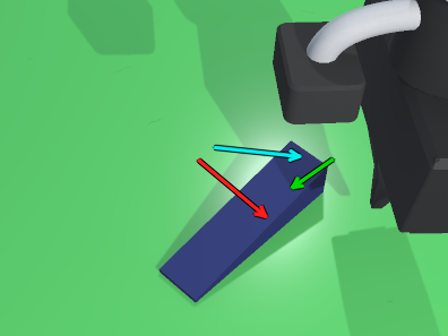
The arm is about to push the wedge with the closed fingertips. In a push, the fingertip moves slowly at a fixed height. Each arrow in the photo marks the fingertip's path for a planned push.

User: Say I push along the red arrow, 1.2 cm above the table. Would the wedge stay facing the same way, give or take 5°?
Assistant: No
